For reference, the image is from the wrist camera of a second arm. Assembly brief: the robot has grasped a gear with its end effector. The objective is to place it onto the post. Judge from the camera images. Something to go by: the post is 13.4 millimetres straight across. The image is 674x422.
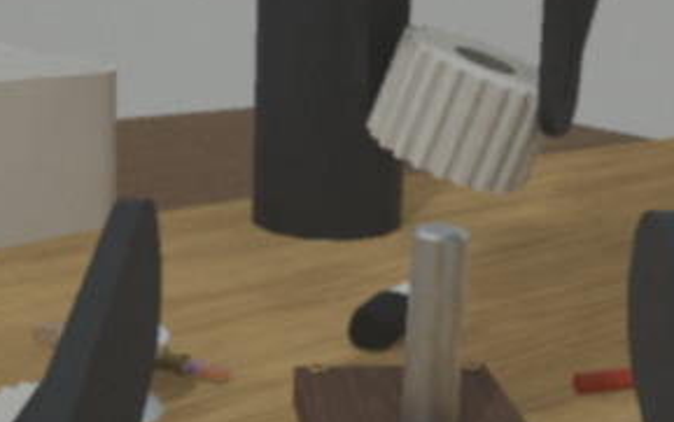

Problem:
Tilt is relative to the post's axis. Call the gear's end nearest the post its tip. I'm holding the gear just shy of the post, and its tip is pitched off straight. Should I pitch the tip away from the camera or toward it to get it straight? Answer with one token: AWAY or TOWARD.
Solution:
TOWARD
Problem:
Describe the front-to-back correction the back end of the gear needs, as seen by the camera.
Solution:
Leaning away from the camera
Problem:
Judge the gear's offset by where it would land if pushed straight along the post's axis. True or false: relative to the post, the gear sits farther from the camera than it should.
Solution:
False
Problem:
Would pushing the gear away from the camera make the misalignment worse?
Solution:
No
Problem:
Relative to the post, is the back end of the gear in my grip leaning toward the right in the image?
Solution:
Yes
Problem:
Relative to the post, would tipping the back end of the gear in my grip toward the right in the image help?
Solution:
No
